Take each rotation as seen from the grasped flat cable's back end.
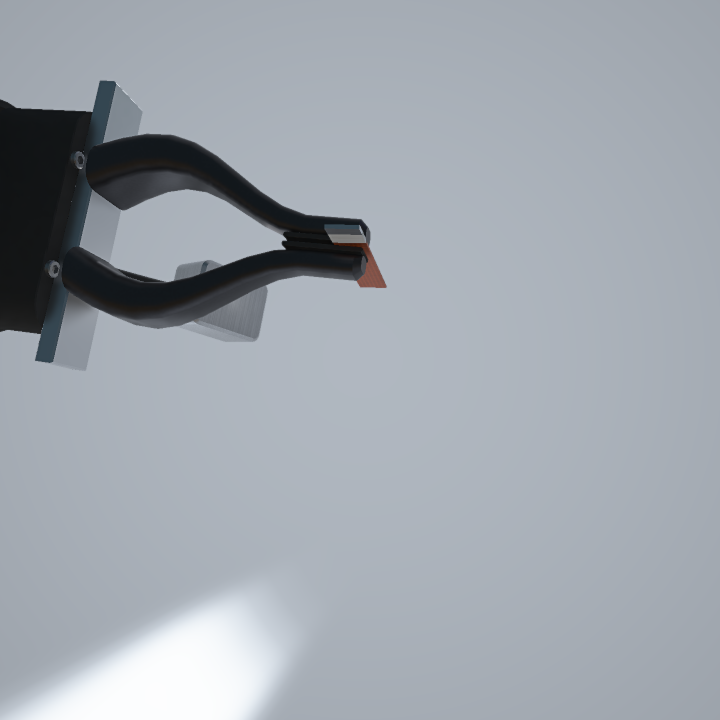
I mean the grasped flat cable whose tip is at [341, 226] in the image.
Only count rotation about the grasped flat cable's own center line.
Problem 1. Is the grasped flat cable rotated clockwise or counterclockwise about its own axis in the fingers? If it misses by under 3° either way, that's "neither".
Clockwise
